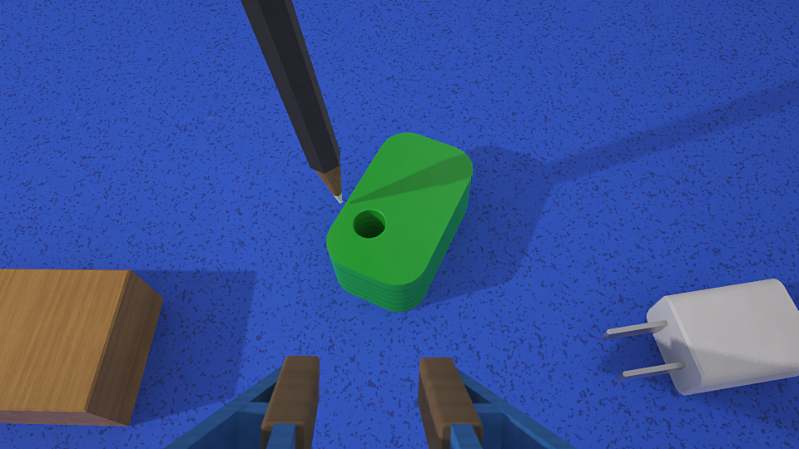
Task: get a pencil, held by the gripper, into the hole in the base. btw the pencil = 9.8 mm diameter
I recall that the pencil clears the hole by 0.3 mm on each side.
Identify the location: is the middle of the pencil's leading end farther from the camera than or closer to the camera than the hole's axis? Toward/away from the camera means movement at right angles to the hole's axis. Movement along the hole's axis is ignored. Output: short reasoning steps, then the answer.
Lower end at (340, 202), hole at (369, 223)
Gap along the axis ≈ 2.1 mm
Pushed straight in, it lands at (341, 205)
Its miss has a component of 22.8 px farther from the camera
Scale that way ≈ 2.64 px/mm
Offset = 22.8 / 2.64 = 8.6 mm
Answer: farther

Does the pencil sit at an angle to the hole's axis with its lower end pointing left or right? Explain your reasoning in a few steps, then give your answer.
Lower end at (340, 202)
50 mm back along its center line: (298, 86)
If it were straight, that would be at (313, 88)
The difference has a component of 14.9 px left
At about 4.22 px/mm, that's 14.9 / 4.22 = 3.5 mm
Its back end leans asin(3.5 / 50) = 4° that way, so its lower end points right
Answer: right

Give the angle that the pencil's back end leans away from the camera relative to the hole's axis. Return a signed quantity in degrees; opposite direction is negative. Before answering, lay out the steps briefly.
Lower end at (340, 202)
50 mm back along its center line: (298, 86)
If it were straight, that would be at (313, 88)
The difference has a component of 5.6 px farther from the camera
At about 3.02 px/mm, that's 5.6 / 3.02 = 1.9 mm
Its back end leans asin(1.9 / 50) = 2° that way, so its lower end points closer to the camera
Answer: 2

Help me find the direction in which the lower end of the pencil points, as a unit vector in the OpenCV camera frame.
[0.11, 0.52, 0.85]

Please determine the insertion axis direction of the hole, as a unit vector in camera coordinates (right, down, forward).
[0.04, 0.50, 0.87]

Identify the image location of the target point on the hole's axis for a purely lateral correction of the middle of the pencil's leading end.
(369, 219)
